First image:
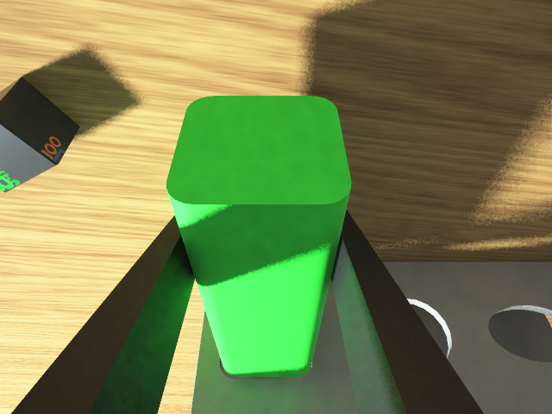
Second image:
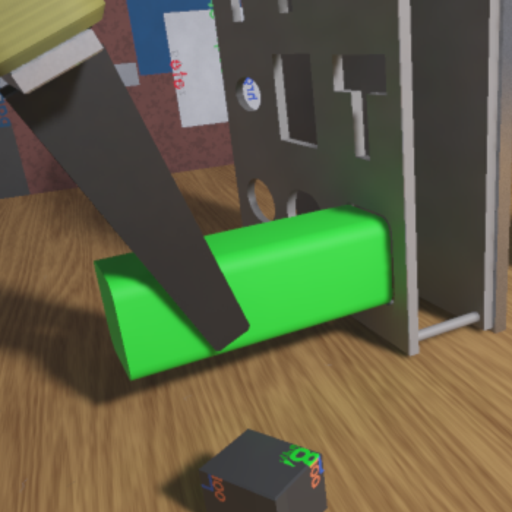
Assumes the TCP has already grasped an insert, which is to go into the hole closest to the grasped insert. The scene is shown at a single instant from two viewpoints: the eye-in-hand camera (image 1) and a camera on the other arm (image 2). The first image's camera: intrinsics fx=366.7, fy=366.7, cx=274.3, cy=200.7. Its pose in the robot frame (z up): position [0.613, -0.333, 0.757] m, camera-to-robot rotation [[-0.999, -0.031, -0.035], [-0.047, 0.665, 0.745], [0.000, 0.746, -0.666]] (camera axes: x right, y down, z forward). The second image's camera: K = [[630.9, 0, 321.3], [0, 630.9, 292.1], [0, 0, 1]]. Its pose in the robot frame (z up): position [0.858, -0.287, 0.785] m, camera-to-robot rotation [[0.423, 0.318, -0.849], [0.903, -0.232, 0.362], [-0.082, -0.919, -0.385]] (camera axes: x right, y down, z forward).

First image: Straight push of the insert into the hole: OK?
Yes. It's lined up and straight, so slide it straight in.
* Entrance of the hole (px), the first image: (266, 332)
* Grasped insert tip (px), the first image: (267, 331)
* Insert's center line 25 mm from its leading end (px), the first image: (266, 309)
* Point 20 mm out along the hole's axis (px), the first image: (265, 314)
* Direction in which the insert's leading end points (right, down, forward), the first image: [0.00, 0.67, 0.75]
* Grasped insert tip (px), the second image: (366, 253)
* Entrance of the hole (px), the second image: (367, 253)
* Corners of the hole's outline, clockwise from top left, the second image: (342, 199), (391, 218), (395, 310), (348, 282)
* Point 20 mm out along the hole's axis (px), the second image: (330, 262)
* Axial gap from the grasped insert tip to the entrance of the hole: 0.2 mm
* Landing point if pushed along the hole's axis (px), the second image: (367, 252)
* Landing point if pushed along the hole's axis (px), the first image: (267, 332)
